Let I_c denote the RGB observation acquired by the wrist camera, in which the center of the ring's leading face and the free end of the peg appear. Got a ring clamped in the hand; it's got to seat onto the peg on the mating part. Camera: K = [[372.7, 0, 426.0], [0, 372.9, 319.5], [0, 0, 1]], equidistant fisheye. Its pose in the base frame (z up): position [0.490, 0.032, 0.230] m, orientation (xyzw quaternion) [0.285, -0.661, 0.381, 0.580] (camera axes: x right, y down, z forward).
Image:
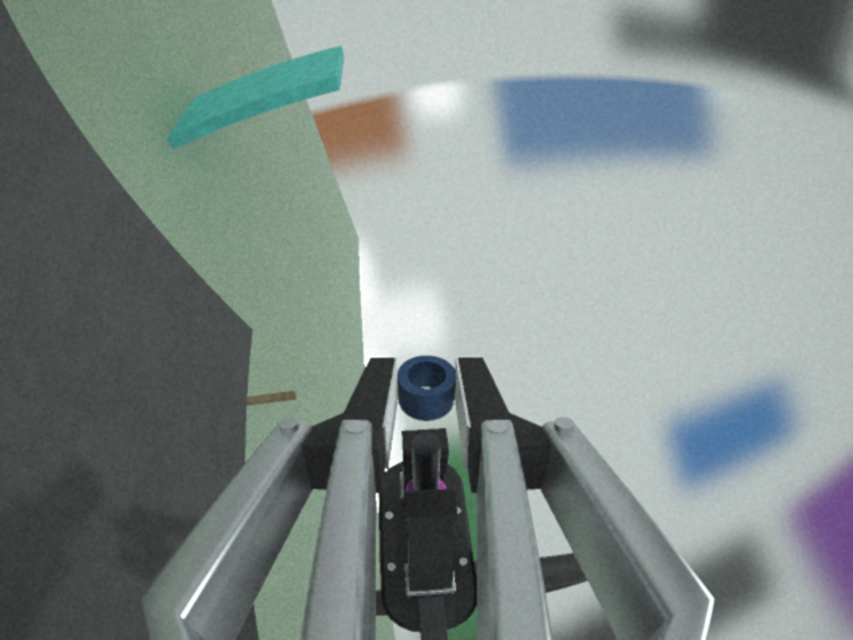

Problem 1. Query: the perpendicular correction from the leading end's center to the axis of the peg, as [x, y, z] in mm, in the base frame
[0.0, 3.9, -0.3]
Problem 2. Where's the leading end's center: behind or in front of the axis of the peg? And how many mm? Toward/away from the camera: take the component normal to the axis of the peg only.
4 mm behind
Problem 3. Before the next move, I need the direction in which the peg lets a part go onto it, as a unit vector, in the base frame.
[-0.99, 0.00, -0.17]
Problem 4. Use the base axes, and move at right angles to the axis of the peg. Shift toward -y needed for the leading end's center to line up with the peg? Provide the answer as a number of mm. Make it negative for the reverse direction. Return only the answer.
-4
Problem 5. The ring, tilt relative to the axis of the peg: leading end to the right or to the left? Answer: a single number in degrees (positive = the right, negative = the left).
-1
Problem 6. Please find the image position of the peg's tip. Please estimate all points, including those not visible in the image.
(426, 443)
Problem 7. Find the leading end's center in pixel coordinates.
(426, 400)
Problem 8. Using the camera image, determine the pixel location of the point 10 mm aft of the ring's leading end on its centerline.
(426, 378)
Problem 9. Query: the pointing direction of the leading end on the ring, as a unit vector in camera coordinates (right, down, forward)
[-0.02, 0.82, 0.58]
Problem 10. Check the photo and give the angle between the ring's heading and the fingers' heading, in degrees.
73
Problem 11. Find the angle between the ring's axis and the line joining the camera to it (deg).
42
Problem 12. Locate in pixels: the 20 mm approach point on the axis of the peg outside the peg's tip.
(426, 405)
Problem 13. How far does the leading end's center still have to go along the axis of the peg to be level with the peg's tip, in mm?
18 mm
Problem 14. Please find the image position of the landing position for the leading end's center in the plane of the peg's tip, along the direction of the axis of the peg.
(426, 435)
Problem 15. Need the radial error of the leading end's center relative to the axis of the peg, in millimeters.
4
